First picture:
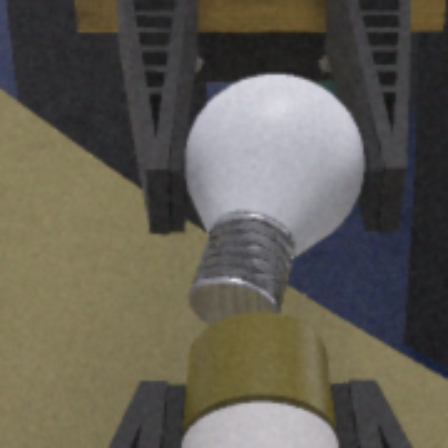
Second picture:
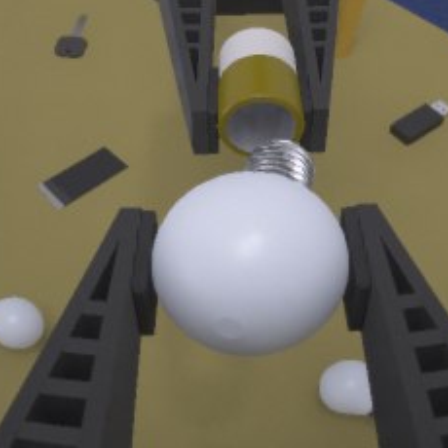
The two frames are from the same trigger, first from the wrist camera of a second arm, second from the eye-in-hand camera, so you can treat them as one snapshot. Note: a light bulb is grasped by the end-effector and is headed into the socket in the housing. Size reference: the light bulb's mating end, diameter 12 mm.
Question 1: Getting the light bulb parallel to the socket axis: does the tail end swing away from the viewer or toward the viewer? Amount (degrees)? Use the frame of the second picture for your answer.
away, 14°
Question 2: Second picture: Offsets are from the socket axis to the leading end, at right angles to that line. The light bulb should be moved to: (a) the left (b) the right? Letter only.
a
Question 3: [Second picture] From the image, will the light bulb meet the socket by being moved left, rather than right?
Yes
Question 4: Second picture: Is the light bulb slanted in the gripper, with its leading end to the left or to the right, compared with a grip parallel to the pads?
right
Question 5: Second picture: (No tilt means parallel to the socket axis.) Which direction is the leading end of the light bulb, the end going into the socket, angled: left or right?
right
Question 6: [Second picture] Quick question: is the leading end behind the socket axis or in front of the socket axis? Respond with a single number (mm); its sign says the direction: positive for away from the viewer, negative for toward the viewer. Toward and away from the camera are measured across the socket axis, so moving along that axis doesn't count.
+0.8
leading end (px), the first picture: (232, 310)
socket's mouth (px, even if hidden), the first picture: (257, 360)
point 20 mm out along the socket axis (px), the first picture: (255, 257)
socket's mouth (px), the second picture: (261, 128)
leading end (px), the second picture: (281, 166)
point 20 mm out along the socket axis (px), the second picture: (266, 207)
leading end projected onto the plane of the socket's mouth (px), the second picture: (277, 130)
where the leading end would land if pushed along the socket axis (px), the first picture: (231, 363)
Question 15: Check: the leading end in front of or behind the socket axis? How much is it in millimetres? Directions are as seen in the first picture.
behind, 0.6 mm
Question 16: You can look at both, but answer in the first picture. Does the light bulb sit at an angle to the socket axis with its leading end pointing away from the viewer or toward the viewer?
away
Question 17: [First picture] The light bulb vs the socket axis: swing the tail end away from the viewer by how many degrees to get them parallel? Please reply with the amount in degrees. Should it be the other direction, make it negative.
+13
